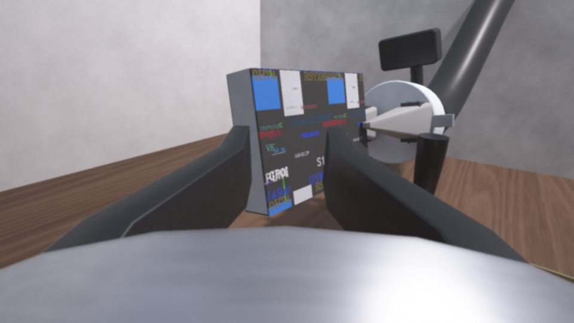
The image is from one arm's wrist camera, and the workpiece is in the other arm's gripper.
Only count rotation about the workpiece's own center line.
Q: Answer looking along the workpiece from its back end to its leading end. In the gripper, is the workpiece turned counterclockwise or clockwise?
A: clockwise

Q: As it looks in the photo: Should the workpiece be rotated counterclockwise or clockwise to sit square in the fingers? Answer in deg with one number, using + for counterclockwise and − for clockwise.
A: -2

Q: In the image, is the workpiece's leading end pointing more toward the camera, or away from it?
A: toward

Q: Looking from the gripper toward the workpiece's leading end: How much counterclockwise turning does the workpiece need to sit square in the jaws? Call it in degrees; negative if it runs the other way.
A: 2

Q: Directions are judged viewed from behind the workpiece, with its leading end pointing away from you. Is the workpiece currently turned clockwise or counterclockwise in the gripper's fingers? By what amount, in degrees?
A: 2° clockwise
